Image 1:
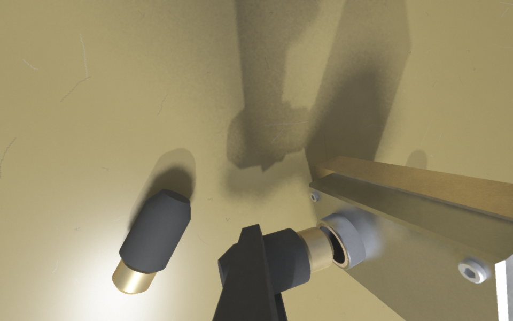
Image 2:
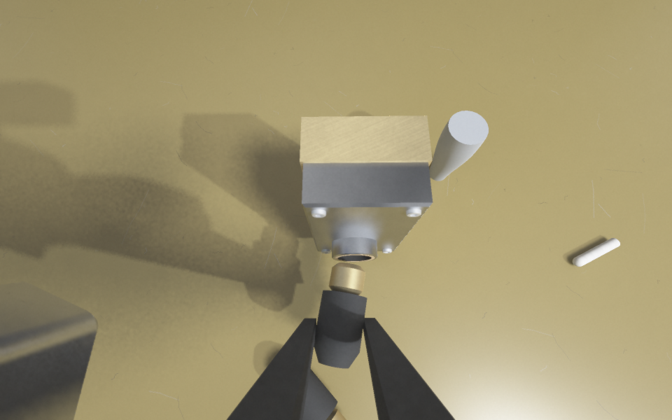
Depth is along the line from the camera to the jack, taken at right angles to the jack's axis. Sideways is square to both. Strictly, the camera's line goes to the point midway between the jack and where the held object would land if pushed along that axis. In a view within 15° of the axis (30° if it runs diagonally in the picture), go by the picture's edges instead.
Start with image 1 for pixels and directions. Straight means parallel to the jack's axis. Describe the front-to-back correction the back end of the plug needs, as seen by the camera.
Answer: Leaning away from the camera
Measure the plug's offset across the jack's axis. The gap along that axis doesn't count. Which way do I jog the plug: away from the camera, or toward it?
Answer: away
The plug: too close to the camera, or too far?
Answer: Too close
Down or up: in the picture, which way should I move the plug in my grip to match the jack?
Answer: down
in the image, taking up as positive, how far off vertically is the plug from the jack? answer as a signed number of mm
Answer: +1.1 mm
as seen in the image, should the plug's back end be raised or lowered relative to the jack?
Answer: it should be lowered.
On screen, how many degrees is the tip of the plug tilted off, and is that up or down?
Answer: 8°, down
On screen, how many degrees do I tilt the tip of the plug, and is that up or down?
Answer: 8°, up
